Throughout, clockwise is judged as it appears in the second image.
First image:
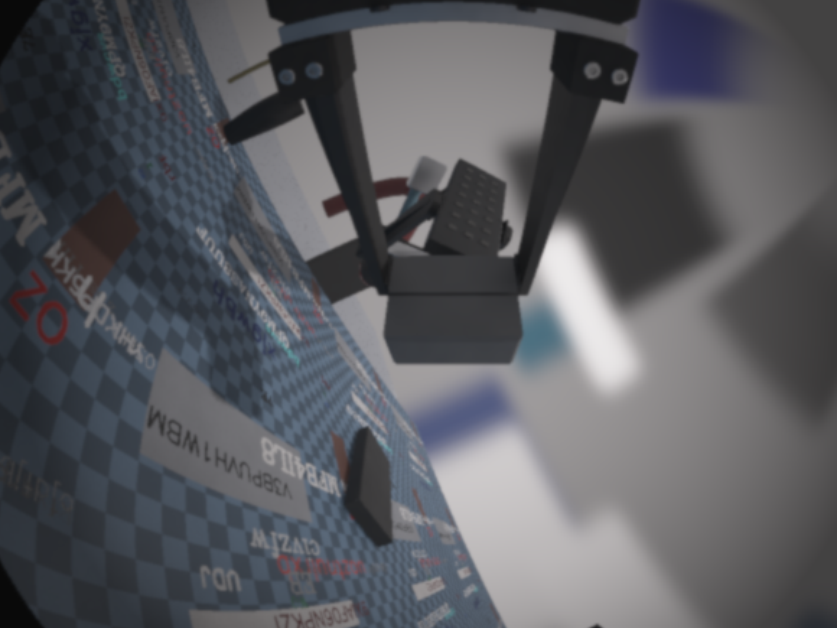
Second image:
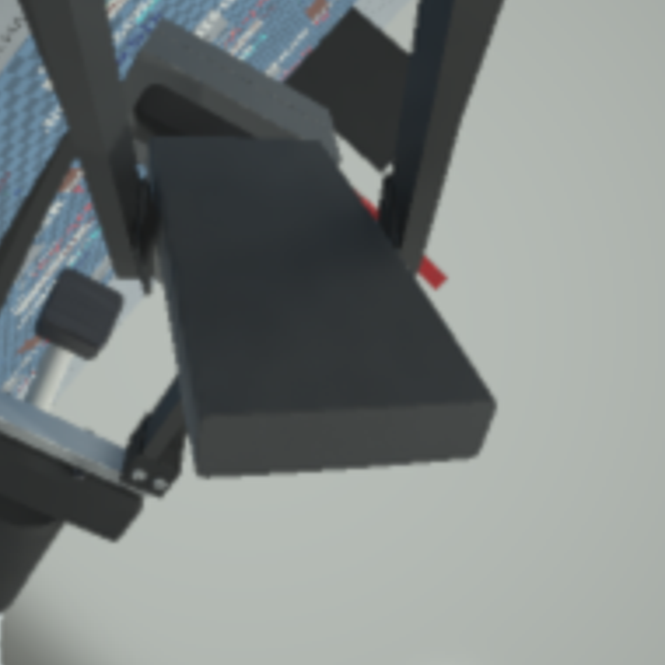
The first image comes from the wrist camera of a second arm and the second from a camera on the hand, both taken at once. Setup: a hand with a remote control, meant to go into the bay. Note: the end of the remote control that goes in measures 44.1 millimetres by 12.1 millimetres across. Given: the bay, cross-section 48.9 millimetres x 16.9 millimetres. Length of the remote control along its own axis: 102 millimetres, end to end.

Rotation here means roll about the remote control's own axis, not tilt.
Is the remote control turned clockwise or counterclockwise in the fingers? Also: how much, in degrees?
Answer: Clockwise, 7°

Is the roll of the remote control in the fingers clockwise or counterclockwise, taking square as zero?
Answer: Clockwise
